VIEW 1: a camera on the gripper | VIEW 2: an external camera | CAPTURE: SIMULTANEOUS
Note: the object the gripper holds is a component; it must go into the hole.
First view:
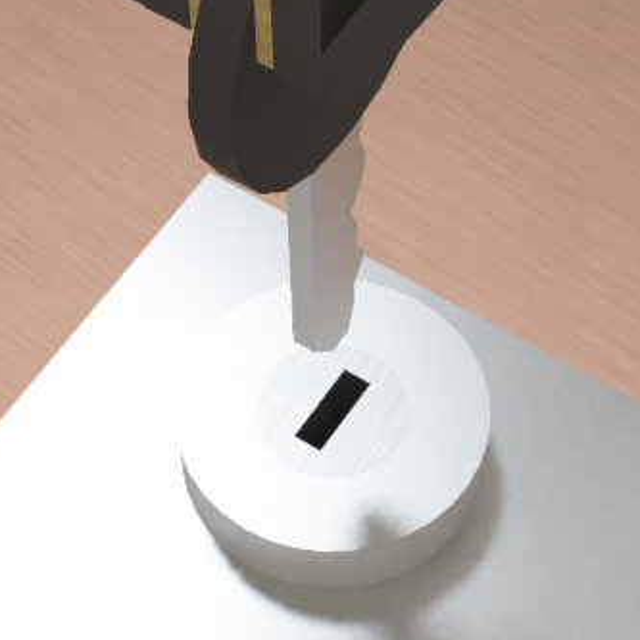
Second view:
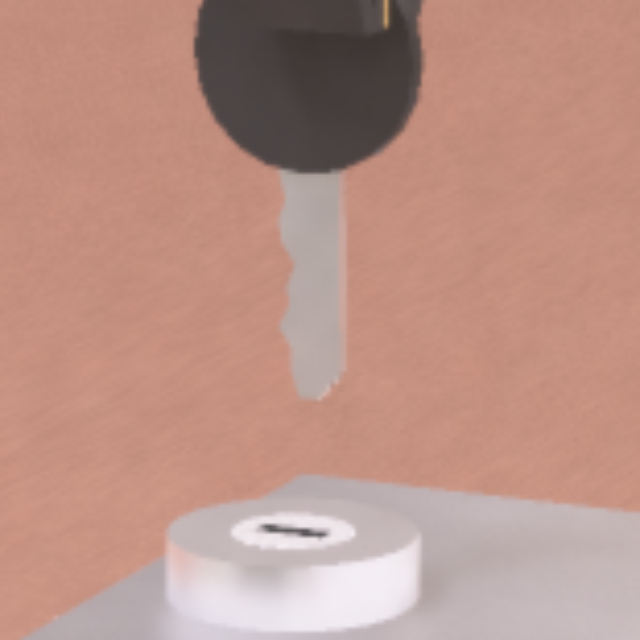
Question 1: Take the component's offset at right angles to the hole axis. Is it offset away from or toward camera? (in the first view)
Toward
